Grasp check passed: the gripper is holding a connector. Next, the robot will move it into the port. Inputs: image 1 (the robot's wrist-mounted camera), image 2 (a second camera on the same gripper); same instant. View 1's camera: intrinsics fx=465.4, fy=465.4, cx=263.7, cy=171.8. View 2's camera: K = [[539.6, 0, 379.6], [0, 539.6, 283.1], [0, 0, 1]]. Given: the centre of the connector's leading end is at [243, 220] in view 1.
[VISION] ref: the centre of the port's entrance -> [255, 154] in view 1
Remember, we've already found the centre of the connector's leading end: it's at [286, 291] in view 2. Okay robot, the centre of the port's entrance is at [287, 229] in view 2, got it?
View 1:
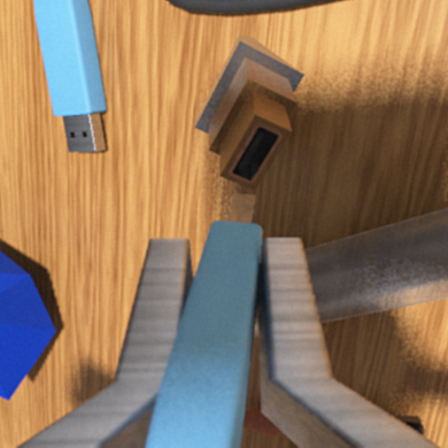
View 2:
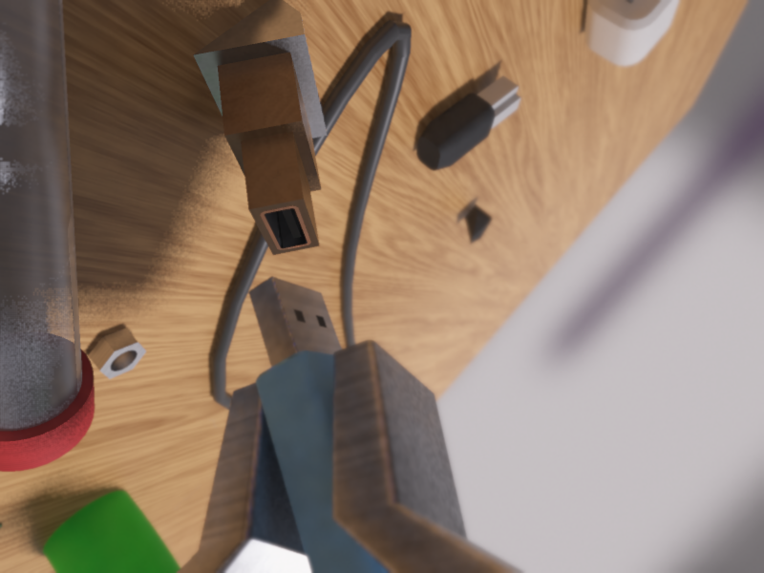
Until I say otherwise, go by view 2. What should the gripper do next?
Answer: Swing the connector's rear end 10 deg left, pivoting on its tip. Twist it 26 deg clockwise, as seen from its rear end. Move the connector 1.4 mm right and 6.9 mm to the far side. Then guide it straight in.
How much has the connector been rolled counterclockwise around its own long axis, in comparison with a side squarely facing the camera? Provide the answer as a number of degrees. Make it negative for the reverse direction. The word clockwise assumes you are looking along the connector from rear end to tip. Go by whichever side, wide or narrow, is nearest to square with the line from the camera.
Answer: 31
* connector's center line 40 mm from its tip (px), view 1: [204, 416]
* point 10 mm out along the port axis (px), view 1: [258, 180]
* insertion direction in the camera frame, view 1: [-0.08, -0.52, 0.85]
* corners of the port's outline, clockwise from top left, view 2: [263, 213], [294, 207], [308, 243], [280, 248]
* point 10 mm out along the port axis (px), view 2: [295, 283]
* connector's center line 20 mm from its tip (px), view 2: [331, 423]
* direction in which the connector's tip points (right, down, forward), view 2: [-0.35, -0.85, 0.39]
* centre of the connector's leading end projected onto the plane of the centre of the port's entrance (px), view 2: [275, 208]
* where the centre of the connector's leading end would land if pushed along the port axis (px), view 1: [241, 180]
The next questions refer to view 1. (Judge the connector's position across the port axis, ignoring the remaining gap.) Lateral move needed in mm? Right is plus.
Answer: 3.5 mm
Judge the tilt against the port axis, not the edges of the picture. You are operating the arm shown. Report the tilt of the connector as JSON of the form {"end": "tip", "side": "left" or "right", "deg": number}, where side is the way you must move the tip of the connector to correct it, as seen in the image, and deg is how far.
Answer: {"end": "tip", "side": "left", "deg": 8}
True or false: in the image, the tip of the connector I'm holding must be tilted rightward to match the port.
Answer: False
